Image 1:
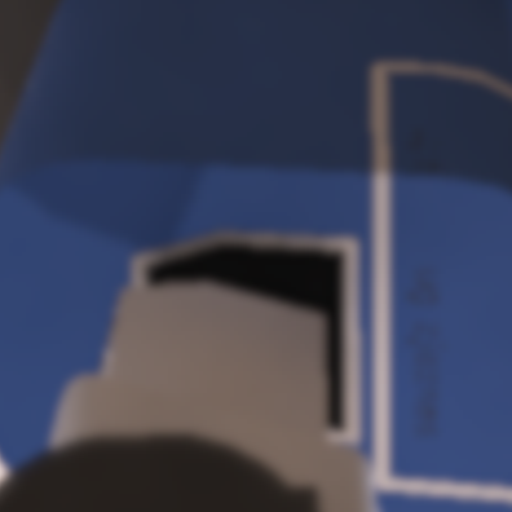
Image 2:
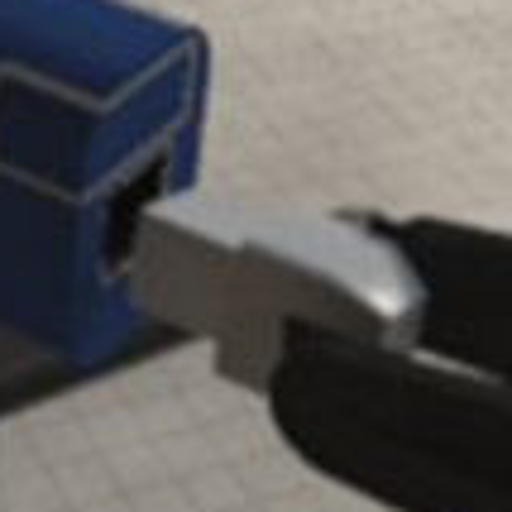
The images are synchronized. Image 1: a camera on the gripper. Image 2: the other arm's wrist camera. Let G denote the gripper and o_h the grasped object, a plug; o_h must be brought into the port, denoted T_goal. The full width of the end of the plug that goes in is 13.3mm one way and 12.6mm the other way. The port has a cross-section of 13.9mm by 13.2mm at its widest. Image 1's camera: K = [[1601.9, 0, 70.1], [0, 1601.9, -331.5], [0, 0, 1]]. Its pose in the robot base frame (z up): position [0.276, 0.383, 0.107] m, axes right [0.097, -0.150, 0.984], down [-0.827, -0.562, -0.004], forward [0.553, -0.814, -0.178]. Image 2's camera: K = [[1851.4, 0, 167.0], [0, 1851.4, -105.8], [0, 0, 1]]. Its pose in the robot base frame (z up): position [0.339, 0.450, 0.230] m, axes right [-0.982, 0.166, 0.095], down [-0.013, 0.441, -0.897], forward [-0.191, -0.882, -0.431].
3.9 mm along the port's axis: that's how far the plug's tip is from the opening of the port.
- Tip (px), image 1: (201, 374)
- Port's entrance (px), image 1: (245, 334)
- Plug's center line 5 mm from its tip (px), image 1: (196, 427)
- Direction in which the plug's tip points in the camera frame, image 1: [0.13, -0.22, 0.97]
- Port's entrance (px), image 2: (133, 215)
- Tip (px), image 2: (159, 245)
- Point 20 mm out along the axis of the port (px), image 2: (278, 280)
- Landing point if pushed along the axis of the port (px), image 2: (132, 232)
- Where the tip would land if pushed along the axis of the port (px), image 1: (206, 334)
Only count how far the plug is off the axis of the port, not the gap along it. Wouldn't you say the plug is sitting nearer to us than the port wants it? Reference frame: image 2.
No
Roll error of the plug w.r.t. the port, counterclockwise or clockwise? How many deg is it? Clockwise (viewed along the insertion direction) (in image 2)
Clockwise, 15 degrees
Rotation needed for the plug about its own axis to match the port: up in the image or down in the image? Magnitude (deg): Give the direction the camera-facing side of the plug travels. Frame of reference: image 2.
Down, 15 degrees
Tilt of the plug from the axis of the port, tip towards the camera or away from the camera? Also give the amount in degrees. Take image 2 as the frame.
Away, 3 degrees
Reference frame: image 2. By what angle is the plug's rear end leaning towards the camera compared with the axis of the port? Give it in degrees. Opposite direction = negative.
+3
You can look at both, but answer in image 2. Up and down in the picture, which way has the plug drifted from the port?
Down
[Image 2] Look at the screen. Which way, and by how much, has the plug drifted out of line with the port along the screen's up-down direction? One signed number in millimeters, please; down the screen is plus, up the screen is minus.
+2 mm
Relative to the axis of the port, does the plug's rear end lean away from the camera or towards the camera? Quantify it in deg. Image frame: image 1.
Towards, 2 degrees
